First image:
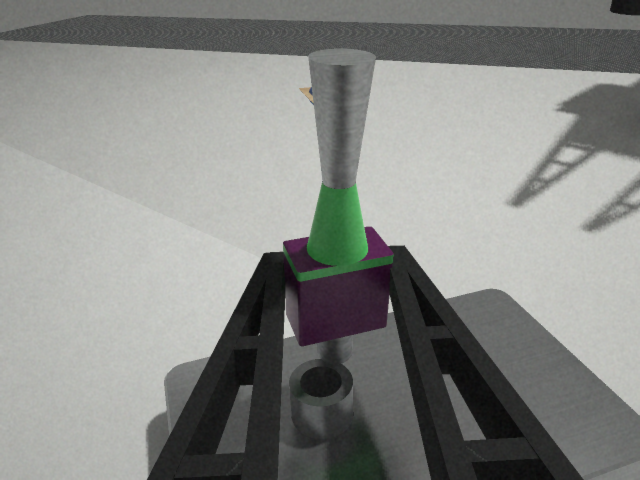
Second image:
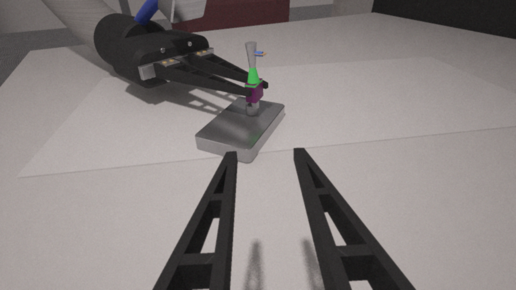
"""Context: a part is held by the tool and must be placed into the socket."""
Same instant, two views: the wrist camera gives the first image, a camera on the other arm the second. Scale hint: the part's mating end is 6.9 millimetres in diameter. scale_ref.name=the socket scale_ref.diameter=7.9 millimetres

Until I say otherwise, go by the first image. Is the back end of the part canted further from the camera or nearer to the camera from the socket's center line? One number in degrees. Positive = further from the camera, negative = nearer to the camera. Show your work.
Lower end at (334, 352)
50 mm back along its center line: (340, 108)
If it were straight, that would be at (328, 105)
The difference has a component of 3.3 px nearer to the camera
At about 1.97 px/mm, that's 3.3 / 1.97 = 1.7 mm
Its back end leans asin(1.7 / 50) = 2° that way, so its lower end points further from the camera
=> -2

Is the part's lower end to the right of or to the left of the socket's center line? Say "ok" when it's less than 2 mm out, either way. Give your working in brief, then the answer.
Lower end at (334, 352), socket at (320, 381)
Gap along the axis ≈ 0.3 mm
Pushed straight in, it lands at (334, 353)
Its miss has a component of 14.8 px to the right
Scale that way ≈ 5.14 px/mm
Offset = 14.8 / 5.14 = 2.9 mm
=> right

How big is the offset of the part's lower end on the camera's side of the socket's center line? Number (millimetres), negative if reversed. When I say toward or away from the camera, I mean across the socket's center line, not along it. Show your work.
The first image: lower end at (334, 352), socket at (320, 381)
The second image: lower end at (255, 107), socket at (251, 104)
Let g be the gap along the axis, d the offset away from the first image's camera, and s the offset to the right in the first image
s ≈ 2.9 mm
In the first image it looks 5.4 mm out along the axis: 0.7 g + 0.72 d - 0.01 s = 5.4
In the second image it looks -2.9 mm out along the axis: 0.9 g - 0.3 d - 0.32 s = -2.9
Solving: g = 0.2 mm, d = 7.3 mm
=> -7.3

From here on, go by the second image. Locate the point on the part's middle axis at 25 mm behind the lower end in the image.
(253, 81)

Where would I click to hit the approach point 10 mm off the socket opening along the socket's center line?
(251, 94)

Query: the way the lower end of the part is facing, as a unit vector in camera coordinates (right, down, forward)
[0.06, 0.81, 0.58]

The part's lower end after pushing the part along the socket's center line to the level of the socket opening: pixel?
(255, 107)
